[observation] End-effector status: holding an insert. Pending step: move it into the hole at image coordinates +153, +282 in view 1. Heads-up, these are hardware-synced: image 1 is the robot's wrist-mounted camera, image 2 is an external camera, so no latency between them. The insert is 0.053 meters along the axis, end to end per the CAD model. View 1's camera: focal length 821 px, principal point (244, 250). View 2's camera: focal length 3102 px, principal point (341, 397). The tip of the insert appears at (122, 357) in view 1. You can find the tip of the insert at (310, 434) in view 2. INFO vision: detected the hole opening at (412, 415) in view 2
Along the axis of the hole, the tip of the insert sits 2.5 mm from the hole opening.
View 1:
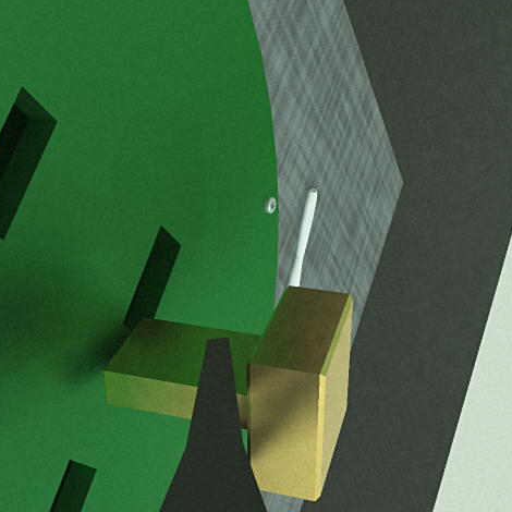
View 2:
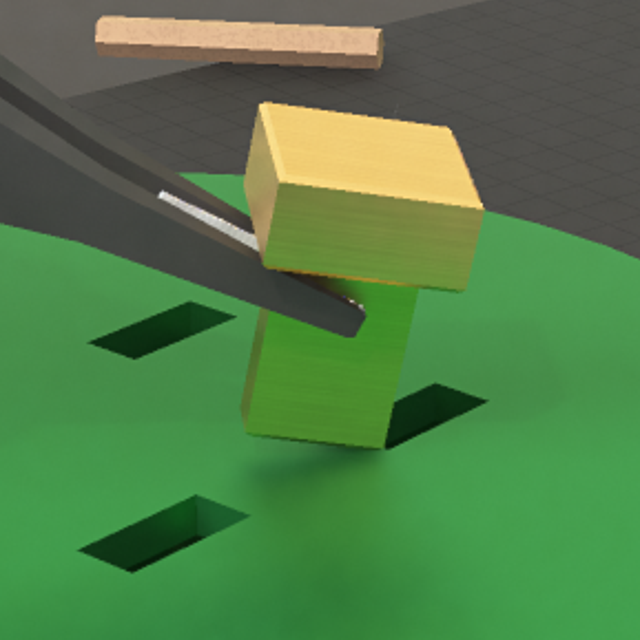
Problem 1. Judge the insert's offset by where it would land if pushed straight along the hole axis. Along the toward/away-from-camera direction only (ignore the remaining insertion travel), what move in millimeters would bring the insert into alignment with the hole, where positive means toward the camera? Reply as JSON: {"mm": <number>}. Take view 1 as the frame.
{"mm": -9.3}
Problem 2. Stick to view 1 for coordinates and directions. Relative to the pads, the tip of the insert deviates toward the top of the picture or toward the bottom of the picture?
Up
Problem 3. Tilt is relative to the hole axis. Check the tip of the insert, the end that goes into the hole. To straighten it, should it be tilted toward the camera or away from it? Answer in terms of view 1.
Away from it
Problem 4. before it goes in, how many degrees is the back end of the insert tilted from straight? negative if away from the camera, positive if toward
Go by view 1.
-11.0°
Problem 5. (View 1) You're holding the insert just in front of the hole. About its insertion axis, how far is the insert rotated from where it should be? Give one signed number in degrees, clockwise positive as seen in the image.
+41.1°
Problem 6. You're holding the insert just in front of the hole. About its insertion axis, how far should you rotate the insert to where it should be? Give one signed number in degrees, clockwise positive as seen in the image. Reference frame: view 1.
-41.1°
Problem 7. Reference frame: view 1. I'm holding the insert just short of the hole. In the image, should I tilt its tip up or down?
Up
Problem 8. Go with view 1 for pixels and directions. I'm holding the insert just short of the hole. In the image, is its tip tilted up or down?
Down
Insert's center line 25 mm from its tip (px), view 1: (220, 374)
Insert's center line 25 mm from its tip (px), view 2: (337, 303)
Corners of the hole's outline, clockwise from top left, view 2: (333, 430), (435, 382), (489, 401), (388, 450)
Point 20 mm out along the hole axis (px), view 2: (412, 310)
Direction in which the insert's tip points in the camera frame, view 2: [-0.19, 0.89, 0.42]
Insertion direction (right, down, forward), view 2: [0.01, 0.92, 0.40]
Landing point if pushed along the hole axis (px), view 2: (310, 447)
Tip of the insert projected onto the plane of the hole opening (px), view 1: (114, 355)
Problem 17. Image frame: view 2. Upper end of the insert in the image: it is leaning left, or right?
right
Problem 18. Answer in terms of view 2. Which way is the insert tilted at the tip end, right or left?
Left
